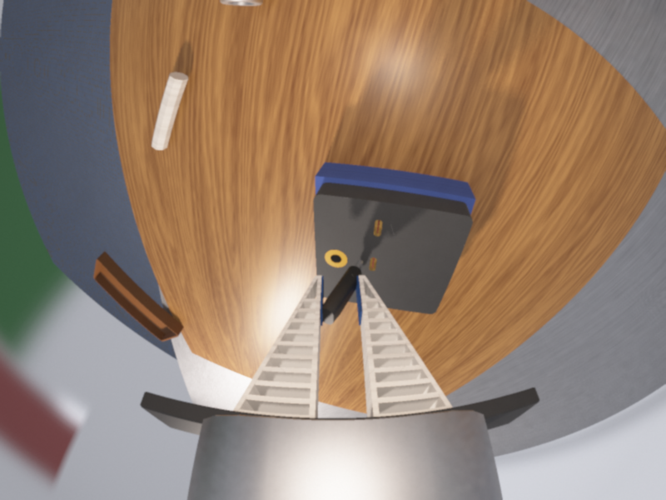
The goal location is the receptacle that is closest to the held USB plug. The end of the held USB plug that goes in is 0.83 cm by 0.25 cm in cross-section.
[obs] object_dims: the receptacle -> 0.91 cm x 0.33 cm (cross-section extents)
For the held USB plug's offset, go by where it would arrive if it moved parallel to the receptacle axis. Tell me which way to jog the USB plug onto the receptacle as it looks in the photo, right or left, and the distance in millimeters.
Right, 6.1 millimeters
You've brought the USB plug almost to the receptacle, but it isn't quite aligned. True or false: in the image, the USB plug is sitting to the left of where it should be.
True
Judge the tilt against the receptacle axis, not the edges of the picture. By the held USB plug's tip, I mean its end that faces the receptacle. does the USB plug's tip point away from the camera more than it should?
yes
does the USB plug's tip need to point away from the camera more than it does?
no
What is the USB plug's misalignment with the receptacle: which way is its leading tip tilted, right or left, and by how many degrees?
Right, 14 degrees
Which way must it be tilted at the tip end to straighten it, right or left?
left
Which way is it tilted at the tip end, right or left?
right
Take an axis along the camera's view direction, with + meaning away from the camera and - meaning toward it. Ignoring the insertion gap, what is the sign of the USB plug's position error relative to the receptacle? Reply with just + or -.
+
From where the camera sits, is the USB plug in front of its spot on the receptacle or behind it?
behind
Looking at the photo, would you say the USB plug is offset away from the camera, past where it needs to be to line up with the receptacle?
Yes
